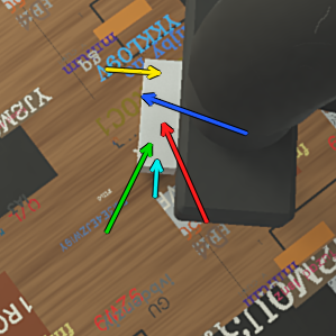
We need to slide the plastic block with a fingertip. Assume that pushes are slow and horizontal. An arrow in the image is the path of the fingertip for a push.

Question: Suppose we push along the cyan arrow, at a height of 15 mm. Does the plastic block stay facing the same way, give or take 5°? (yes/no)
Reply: yes
